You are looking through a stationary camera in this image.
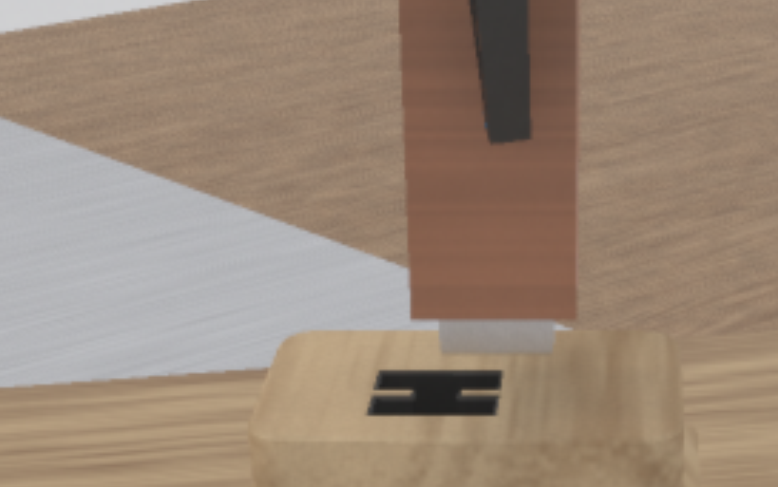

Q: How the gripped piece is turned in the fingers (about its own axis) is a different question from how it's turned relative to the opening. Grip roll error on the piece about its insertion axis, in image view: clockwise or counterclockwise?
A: clockwise
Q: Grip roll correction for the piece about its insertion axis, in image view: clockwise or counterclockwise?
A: counterclockwise
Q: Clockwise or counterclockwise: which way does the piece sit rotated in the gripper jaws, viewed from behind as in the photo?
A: Clockwise
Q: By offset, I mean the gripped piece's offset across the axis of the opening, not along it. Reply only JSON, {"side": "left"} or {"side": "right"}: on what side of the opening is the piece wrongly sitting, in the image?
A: {"side": "right"}
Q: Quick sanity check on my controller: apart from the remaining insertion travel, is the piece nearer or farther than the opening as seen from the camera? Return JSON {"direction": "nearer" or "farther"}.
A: {"direction": "nearer"}
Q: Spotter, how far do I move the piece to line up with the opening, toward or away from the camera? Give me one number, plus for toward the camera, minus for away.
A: -2.4 mm
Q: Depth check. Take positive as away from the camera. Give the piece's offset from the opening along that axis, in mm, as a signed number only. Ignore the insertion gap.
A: -2.4
